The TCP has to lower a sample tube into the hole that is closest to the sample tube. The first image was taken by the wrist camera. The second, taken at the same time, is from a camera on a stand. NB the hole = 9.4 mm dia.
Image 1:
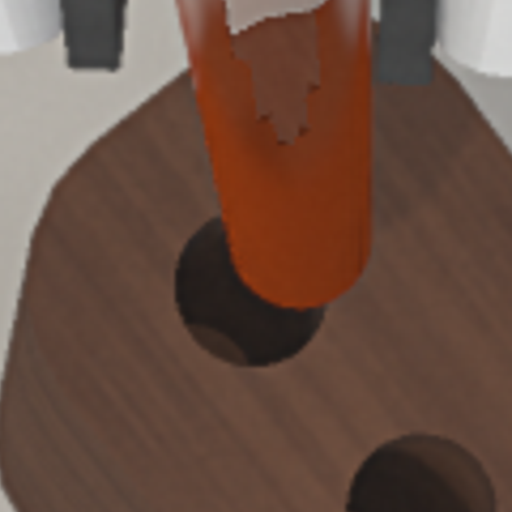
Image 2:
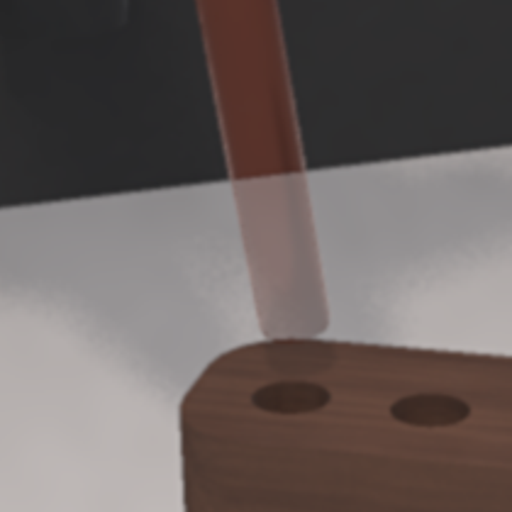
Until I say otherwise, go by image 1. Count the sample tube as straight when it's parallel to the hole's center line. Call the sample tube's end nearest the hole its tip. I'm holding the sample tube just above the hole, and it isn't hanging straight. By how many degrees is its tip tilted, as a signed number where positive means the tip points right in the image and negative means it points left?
9°

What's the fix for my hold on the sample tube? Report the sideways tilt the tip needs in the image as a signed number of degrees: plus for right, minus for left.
-9°

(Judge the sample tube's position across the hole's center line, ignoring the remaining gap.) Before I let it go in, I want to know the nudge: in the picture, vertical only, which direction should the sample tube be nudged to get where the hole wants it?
Down

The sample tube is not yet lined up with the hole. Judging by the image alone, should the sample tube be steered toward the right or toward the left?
Toward the left

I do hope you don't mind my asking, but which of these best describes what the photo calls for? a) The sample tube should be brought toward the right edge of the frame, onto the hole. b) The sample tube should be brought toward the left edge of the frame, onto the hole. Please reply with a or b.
b

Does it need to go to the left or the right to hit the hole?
left
